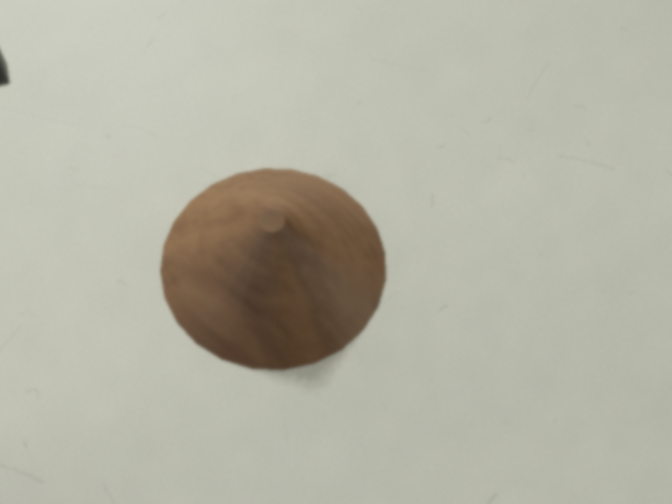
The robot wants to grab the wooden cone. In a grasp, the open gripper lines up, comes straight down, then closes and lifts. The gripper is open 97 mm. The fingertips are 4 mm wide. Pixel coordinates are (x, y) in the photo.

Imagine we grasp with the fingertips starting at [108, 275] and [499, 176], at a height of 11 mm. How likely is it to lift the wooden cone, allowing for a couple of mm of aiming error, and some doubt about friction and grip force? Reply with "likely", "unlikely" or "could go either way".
unlikely
